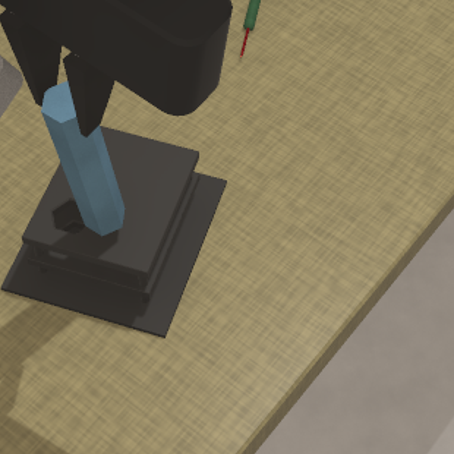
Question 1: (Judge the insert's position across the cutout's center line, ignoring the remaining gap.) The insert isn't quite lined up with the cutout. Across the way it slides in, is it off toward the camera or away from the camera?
toward
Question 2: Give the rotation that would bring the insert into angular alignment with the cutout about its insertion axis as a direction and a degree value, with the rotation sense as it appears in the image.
anticlockwise 17 deg
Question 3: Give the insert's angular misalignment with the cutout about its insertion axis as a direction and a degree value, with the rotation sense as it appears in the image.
clockwise 17 deg
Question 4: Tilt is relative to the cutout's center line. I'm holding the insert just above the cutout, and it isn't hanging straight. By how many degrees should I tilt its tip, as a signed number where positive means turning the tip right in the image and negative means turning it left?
-6°
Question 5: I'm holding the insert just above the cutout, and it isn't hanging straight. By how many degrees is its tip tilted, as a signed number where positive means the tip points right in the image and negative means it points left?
6°
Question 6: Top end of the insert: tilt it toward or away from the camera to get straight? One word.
away
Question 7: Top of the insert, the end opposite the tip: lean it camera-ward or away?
Away
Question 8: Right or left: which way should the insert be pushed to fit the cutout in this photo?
It should be pushed to the left.
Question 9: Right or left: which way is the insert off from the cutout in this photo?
It's off to the right.
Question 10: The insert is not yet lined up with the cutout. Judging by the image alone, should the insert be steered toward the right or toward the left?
Toward the left
